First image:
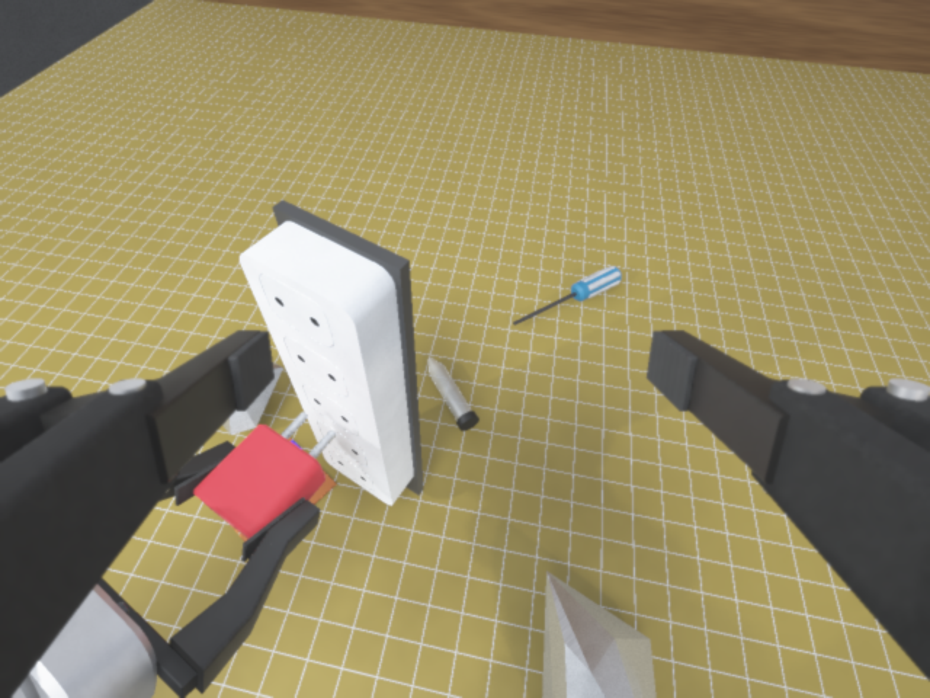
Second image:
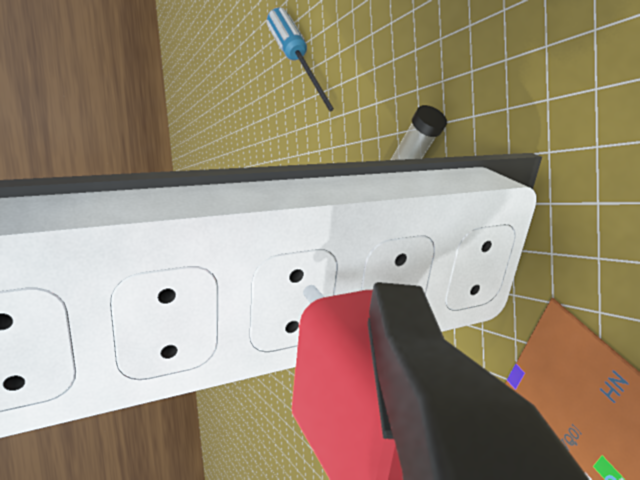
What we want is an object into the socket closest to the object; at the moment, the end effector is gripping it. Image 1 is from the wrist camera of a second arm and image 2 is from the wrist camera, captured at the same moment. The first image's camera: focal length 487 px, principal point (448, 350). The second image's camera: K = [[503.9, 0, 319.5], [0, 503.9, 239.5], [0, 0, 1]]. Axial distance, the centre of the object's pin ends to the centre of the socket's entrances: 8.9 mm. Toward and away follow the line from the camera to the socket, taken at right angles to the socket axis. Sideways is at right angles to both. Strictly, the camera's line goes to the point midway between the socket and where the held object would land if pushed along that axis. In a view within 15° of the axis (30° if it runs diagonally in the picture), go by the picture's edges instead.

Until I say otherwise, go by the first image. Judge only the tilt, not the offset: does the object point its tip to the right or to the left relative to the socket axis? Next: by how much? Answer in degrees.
0 degrees
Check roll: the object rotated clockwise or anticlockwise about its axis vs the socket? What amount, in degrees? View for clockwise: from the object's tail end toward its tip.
0 degrees
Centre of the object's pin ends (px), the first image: (319, 423)
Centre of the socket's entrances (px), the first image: (330, 410)
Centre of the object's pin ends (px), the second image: (306, 317)
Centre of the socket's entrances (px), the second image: (294, 302)
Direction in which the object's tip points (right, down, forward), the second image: [-0.44, -0.42, 0.80]
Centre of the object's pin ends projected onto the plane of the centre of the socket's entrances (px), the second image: (294, 301)
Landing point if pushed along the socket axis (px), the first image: (331, 410)
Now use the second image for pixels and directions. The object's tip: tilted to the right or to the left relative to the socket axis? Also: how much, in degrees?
0 degrees
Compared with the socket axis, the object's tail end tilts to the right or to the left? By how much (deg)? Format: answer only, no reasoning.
0 degrees
